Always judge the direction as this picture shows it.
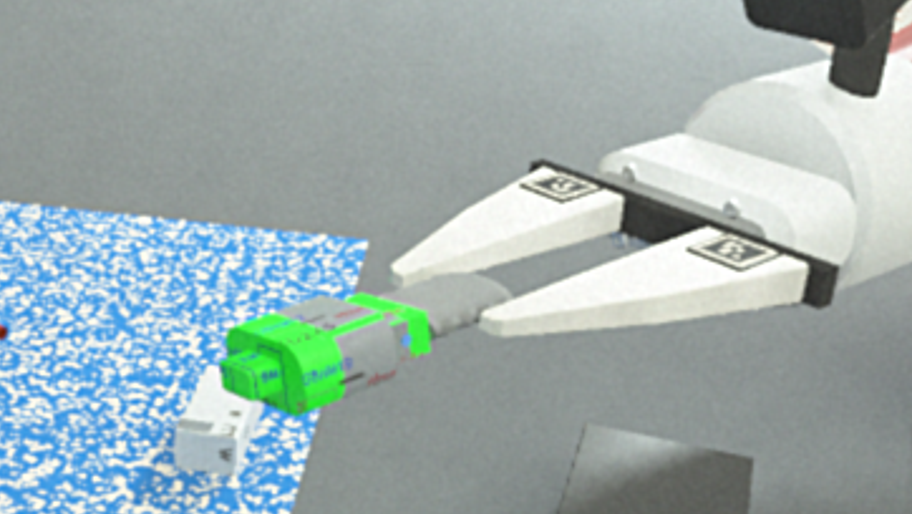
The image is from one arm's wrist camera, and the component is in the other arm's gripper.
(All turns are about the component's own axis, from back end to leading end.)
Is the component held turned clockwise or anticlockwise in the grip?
anticlockwise
